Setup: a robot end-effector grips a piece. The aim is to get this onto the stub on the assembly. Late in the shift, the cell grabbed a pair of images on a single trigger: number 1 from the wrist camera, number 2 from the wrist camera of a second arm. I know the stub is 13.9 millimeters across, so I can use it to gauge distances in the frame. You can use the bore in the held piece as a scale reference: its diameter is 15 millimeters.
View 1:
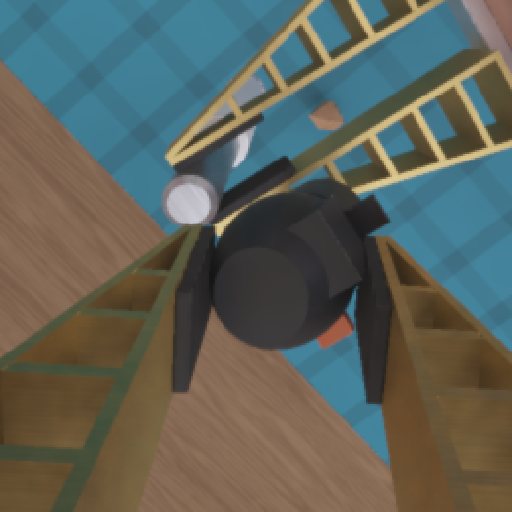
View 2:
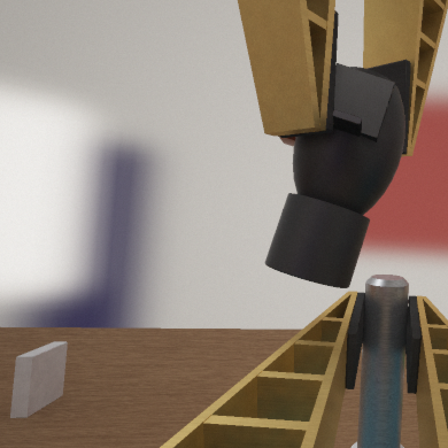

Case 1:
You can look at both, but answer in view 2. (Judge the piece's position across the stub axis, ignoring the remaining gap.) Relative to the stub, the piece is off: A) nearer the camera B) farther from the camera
A
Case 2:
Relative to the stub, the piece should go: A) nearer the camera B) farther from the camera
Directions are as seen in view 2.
B
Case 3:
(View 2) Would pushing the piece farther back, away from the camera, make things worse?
No
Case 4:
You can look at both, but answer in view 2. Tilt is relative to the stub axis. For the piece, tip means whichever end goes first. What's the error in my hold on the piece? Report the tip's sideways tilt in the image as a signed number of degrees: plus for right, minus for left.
-15°
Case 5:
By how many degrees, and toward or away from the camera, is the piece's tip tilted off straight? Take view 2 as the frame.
6 degrees, toward the camera.
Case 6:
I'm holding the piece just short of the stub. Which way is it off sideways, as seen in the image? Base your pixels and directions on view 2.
Left.
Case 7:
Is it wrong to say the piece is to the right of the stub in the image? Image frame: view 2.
Yes
